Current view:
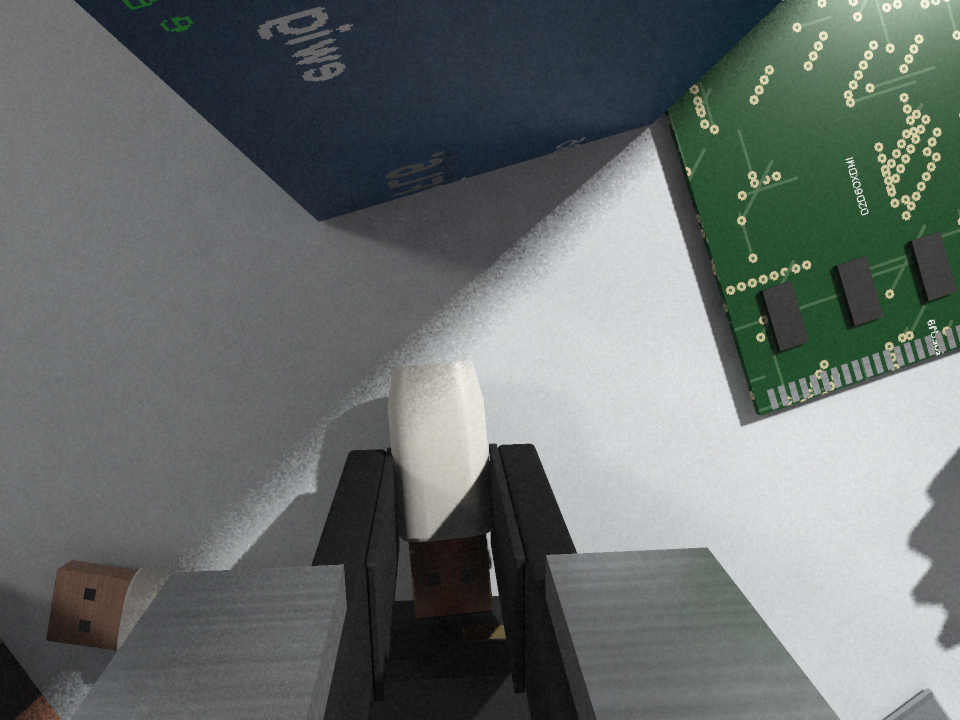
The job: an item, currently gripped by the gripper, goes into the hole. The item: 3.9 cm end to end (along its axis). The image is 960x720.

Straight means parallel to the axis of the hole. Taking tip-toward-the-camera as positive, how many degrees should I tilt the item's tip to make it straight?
-6 degrees
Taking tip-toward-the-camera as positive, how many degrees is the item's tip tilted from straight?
6 degrees
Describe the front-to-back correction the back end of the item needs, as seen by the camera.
Leaning toward the camera
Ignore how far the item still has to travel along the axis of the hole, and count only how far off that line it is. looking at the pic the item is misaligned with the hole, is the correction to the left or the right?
to the right
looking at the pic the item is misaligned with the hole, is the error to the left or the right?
to the left
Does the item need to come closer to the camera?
Yes.
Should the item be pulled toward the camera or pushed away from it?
pulled
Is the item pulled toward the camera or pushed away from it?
pushed
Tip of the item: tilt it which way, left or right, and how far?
4° to the left
